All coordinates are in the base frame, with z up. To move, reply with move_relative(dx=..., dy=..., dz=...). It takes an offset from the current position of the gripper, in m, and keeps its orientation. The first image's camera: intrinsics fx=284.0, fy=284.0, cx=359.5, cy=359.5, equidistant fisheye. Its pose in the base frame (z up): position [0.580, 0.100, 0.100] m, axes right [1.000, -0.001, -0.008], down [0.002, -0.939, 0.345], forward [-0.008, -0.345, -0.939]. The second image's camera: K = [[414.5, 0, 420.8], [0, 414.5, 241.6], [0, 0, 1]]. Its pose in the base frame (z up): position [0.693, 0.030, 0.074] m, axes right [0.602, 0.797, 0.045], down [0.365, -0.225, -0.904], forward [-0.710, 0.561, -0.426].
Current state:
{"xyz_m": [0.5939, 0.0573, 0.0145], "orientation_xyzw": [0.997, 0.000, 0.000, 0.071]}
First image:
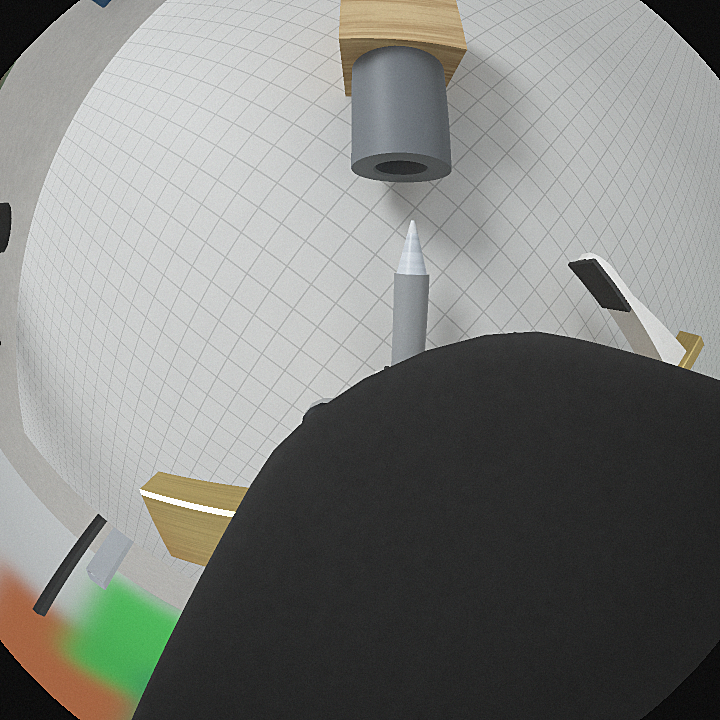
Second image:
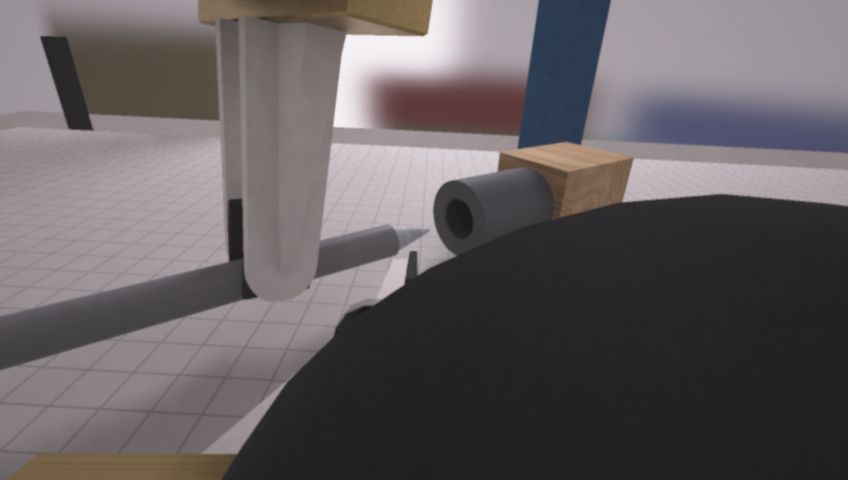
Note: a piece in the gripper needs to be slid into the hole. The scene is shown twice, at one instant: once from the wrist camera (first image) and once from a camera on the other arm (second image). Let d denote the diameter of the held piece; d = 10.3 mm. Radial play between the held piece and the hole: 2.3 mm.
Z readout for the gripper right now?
0.0145 m
